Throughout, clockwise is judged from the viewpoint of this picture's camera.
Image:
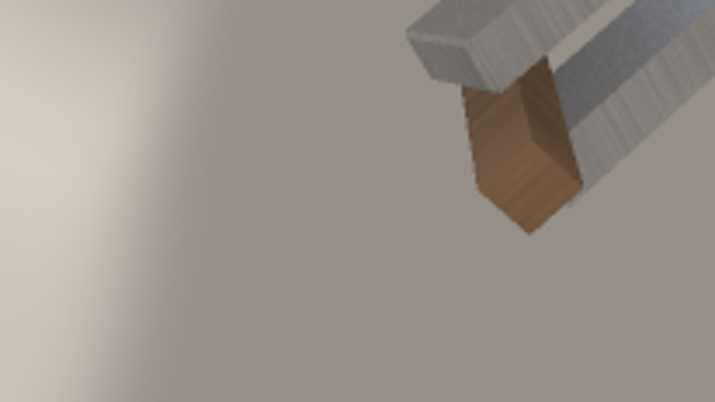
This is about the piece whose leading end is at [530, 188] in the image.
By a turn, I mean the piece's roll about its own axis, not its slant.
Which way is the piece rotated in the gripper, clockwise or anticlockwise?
anticlockwise
